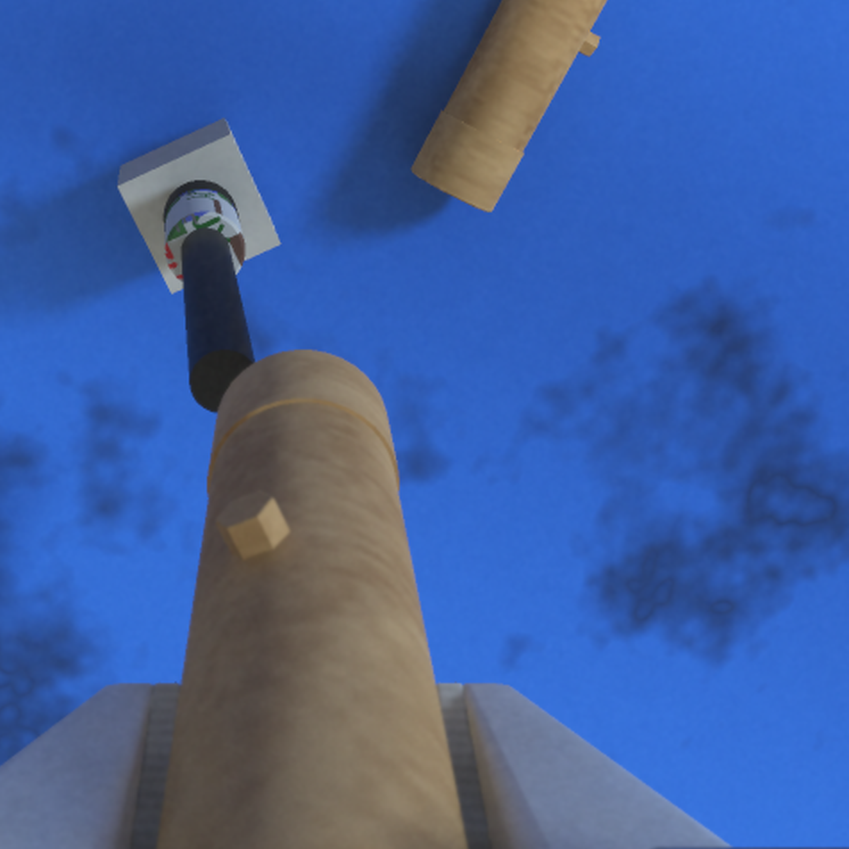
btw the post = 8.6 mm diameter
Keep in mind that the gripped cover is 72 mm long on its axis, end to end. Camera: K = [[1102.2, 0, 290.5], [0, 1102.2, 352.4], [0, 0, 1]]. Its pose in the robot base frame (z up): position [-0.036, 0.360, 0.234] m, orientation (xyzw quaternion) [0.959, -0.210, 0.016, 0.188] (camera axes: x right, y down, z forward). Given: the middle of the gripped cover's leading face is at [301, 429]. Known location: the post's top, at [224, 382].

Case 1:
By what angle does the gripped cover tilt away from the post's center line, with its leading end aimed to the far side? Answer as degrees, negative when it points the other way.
1

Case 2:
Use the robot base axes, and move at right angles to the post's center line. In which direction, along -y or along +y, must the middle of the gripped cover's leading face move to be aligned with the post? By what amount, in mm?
+y, 3 mm

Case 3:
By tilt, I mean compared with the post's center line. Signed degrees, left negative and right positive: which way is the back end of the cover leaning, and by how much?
-6°

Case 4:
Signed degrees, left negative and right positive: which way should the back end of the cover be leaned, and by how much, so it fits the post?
+6°

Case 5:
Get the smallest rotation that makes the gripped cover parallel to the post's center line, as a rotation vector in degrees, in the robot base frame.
[3, 6, 0]

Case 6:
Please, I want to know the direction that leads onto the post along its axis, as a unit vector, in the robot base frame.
[0.00, 0.00, -1.00]

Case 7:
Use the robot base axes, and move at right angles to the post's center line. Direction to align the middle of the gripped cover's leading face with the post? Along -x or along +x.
-x
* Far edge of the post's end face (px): [231, 412]
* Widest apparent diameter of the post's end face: 69 px
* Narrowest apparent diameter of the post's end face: 64 px
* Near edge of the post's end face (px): [217, 350]
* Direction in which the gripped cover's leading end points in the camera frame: [0.00, -0.35, 0.94]
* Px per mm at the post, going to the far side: 7.4
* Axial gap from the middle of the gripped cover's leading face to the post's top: 15 mm
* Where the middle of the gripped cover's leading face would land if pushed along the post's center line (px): [287, 378]
